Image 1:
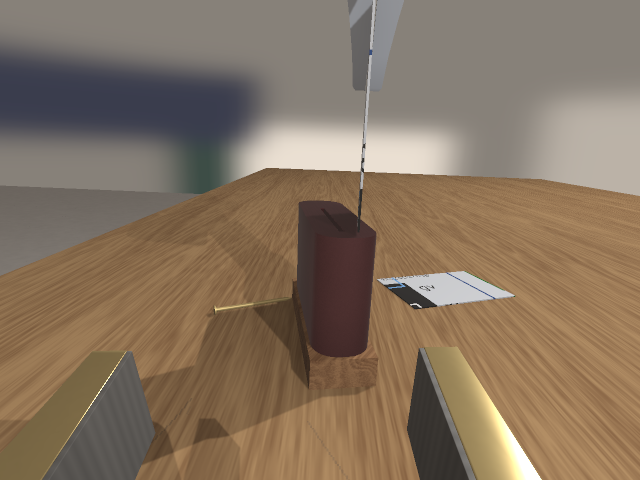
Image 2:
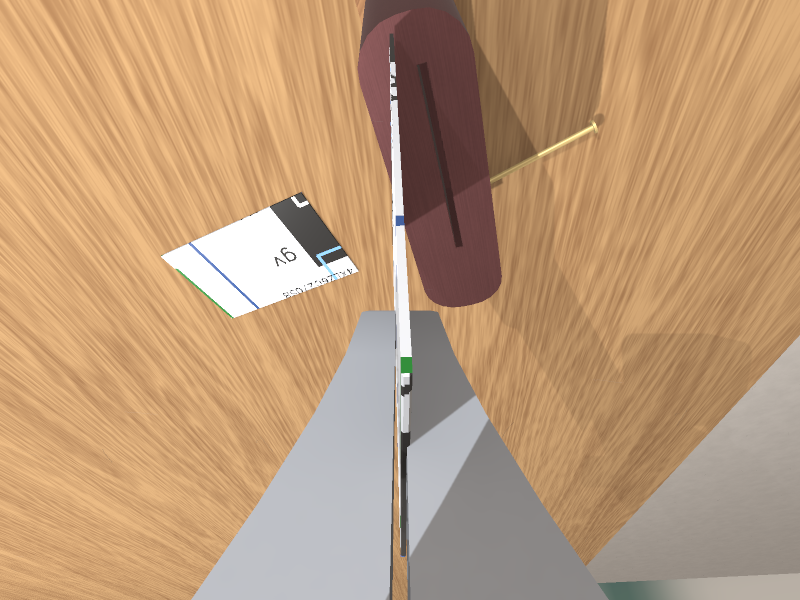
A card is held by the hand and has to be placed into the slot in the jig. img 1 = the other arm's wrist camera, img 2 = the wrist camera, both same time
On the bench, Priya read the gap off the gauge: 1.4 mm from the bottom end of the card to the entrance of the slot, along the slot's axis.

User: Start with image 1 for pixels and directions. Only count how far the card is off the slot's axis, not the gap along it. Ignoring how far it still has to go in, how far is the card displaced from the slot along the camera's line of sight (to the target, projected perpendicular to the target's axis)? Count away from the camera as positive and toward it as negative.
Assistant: -6.8 mm
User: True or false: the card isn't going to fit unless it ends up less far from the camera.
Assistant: False
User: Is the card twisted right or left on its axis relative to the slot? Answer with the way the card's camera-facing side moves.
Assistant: Left
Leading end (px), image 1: (358, 219)
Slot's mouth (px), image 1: (330, 218)
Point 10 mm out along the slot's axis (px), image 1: (331, 198)
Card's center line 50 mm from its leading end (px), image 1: (366, 108)
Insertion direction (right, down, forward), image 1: [-0.04, 0.96, 0.26]
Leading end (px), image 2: (392, 152)
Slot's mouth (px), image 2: (443, 170)
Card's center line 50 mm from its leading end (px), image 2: (397, 289)
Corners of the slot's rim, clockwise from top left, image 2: (417, 66), (426, 64), (462, 245), (456, 247)
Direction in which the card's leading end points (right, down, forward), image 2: [-0.03, -0.73, 0.69]
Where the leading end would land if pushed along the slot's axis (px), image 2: (392, 149)
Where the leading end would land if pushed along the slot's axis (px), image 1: (358, 222)
